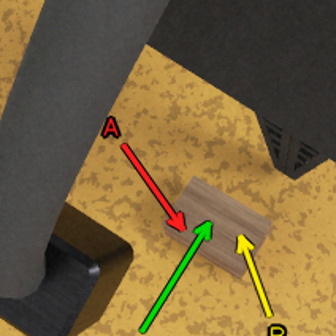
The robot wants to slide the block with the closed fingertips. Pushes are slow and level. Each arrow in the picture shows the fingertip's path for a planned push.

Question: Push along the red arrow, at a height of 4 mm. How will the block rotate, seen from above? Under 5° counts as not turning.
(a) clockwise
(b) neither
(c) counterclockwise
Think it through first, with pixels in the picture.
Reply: The push goes from (123, 145) to (182, 228).
In the picture, it goes mostly down.
The center of mass is at (217, 228).
The push's line passes left of the center of mass.
Pushing down, left of the center of mass, turns it counterclockwise.
Answer: c
